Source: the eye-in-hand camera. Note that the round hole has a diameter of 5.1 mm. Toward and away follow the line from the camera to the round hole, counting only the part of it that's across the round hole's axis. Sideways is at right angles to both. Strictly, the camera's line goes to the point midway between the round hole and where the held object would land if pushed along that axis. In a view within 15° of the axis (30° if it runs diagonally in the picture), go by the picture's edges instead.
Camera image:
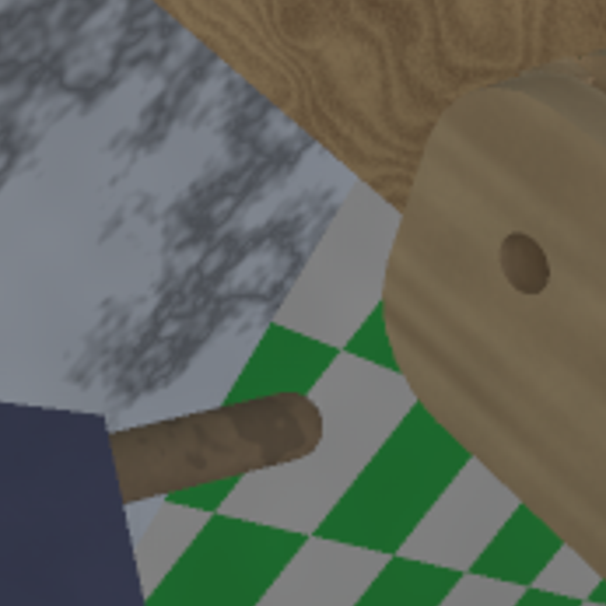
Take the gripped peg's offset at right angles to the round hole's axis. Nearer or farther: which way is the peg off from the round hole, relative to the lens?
Farther
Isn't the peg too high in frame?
No
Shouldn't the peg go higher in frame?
Yes
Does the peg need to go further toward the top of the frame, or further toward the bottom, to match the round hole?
Further toward the top
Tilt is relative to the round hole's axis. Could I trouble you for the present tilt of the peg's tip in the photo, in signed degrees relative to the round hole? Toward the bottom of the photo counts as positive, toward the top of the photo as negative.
+8°
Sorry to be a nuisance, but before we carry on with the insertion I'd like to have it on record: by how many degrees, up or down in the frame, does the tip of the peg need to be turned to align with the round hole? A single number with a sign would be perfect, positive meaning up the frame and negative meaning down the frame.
+8°
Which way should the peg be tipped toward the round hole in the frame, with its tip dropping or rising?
rising
